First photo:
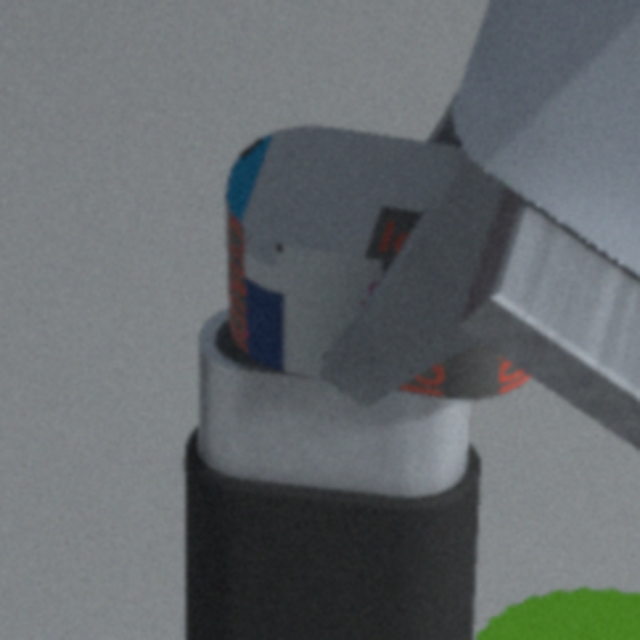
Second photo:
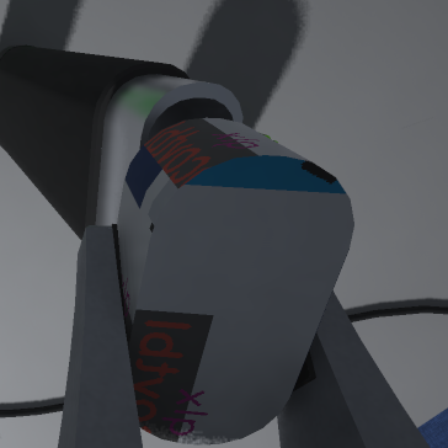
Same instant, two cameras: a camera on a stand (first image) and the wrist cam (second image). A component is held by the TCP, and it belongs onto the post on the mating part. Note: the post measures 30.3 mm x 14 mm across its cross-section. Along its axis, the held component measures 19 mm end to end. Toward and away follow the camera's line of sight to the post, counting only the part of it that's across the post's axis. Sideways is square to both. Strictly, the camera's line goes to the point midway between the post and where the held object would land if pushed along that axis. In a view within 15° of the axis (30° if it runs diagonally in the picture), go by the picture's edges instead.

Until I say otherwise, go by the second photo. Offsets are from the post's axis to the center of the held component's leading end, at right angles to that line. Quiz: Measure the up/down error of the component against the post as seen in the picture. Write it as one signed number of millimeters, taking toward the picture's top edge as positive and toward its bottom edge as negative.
-5 mm
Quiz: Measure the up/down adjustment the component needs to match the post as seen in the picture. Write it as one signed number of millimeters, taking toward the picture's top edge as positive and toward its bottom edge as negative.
+5 mm
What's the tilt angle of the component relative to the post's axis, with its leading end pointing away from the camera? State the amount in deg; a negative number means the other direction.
10
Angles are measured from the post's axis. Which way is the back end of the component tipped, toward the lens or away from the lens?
Toward the lens
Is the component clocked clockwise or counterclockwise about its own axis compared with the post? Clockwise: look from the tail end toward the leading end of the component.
clockwise
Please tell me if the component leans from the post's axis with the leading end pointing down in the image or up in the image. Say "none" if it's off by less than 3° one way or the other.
up
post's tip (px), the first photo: [334, 345]
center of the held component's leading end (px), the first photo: [388, 327]
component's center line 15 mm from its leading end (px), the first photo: [389, 228]
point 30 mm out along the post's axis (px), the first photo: [338, 106]
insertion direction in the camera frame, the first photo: [0.02, 0.80, 0.59]
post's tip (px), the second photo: [181, 199]
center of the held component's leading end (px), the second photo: [181, 249]
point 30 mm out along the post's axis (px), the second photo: [338, 294]
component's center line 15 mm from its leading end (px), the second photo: [213, 301]
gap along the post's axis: 3 mm
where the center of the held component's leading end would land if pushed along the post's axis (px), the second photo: [170, 240]
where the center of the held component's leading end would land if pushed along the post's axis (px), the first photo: [387, 354]
